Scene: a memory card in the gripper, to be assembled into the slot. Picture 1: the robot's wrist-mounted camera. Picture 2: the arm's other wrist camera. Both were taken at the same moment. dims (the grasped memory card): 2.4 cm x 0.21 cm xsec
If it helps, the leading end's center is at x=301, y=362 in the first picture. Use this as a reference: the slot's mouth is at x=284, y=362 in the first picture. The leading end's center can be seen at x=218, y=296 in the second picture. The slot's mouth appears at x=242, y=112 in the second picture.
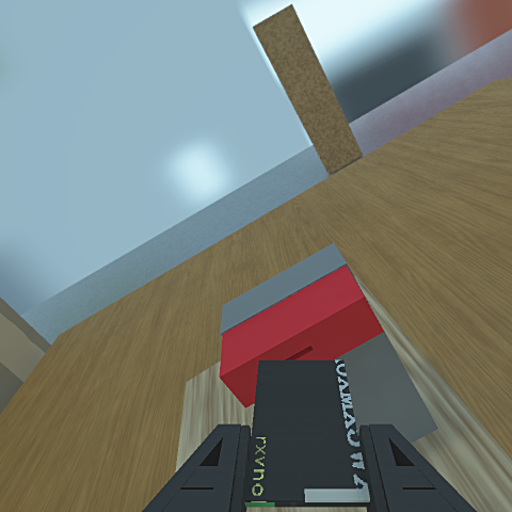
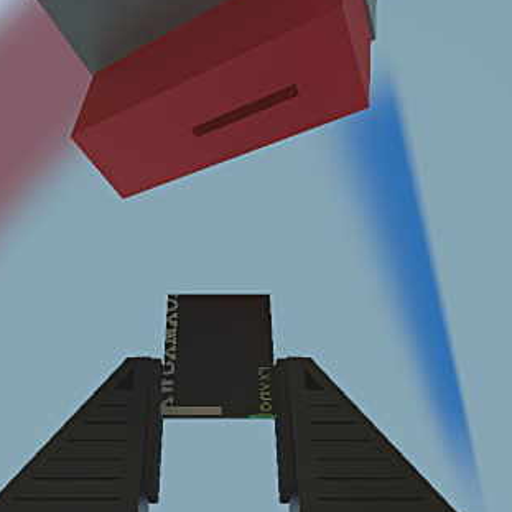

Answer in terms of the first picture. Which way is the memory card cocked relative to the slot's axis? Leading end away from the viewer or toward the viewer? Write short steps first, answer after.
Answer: If it were straight, the memory card would be seen about 46° from end-on
It's seen about 49° from end-on
Its back end leans 49 - 46 = 3° away from the viewer, so its leading end points toward the viewer
Answer: Toward
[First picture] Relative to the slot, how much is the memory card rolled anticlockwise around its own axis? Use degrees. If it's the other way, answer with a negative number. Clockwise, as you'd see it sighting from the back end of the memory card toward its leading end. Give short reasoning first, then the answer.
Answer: Across its leading end, its midline runs from x=258, y=362 to x=343, y=362
Matched to the slot, that would run from x=264, y=376 to x=339, y=346
So it's rolled about 28° clockwise
Answer: -28
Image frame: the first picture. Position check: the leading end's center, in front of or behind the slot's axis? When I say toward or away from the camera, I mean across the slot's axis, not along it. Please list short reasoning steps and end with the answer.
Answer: The first picture: leading end at x=301, y=362, slot at x=284, y=362
The second picture: leading end at x=218, y=296, slot at x=242, y=112
Let g be the gap along the axis, d the offset away from the first picture's camera, and s the offset to the right in the first picture
s ≈ 5.3 mm
In the first picture it looks 0.7 mm out along the axis: 0.71 g + 0.7 d - 0.02 s = 0.7
In the second picture it looks 37.7 mm out along the axis: 0.58 g - 0.78 d + 0.22 s = 37.7
Solving: g = 27.3 mm, d = -26.5 mm
Answer: In front
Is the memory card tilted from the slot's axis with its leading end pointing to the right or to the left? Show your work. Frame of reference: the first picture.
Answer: Leading end at x=301, y=362
30 mm back along its center line: x=306, y=491
If it were straight, that would be at x=327, y=483
The difference has a component of 22.4 px to the left
At about 5.12 px/mm, that's 22.4 / 5.12 = 4.4 mm
Its back end leans asin(4.4 / 30) = 8° that way, so its leading end points to the right
Answer: Right
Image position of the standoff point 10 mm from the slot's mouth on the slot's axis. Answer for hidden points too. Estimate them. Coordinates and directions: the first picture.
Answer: x=288, y=384
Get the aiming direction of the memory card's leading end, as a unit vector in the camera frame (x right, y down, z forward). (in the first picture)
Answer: [0.00, -0.36, 0.93]
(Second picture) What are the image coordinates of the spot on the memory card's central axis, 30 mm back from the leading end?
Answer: x=218, y=408
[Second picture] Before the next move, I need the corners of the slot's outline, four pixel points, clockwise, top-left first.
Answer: x=190, y=128, x=295, y=83, x=300, y=95, x=196, y=137
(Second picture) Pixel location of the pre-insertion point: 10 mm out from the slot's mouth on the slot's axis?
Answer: x=236, y=145
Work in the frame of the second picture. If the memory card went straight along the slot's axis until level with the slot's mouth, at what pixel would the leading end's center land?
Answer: x=233, y=210
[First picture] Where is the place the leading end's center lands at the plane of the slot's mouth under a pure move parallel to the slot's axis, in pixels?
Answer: x=288, y=303
